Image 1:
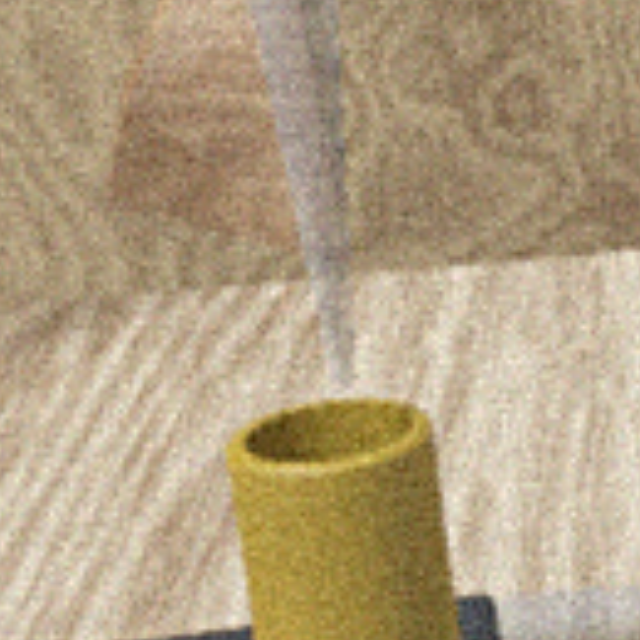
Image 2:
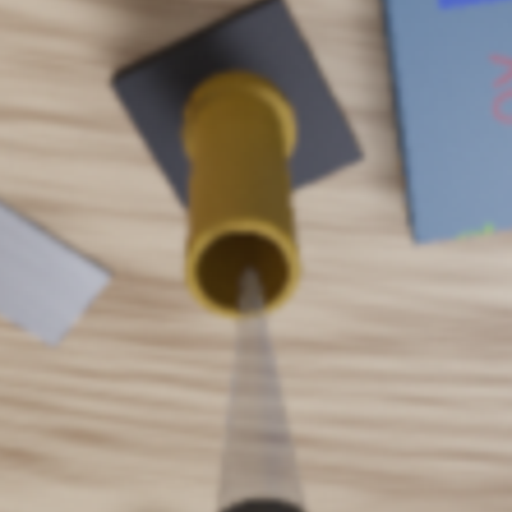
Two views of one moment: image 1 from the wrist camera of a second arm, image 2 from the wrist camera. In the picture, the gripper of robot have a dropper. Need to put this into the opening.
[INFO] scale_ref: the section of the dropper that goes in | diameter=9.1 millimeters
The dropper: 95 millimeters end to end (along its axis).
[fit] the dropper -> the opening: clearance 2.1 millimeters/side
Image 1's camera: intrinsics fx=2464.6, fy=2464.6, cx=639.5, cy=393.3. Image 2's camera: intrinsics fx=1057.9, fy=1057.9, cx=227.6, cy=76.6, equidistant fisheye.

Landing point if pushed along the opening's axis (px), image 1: (351, 432)
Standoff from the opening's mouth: 4 mm
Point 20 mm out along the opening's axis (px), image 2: (244, 354)
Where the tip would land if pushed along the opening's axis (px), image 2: (249, 261)
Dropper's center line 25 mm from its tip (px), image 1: (301, 63)
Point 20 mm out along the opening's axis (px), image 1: (293, 183)
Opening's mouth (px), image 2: (242, 272)
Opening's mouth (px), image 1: (328, 431)
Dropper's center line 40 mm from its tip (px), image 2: (259, 472)
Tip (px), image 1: (344, 383)

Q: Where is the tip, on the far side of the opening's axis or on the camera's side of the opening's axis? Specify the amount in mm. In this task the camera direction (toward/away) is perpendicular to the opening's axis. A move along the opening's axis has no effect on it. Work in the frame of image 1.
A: Camera's side, 1 mm

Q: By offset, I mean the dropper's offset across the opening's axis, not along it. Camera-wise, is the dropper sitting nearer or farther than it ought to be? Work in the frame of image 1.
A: nearer

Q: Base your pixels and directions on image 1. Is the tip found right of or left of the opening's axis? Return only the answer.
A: Right

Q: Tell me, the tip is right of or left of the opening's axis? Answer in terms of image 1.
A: Right
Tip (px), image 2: (250, 276)

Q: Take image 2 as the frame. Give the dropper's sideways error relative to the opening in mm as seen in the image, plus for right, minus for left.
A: +1 mm

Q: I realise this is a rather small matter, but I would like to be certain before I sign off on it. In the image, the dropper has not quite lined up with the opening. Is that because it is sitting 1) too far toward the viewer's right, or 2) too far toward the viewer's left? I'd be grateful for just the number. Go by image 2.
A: 1

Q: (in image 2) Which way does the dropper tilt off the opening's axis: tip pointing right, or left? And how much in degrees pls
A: 0 degrees

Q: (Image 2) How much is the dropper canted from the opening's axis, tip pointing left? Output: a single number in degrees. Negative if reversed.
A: 0
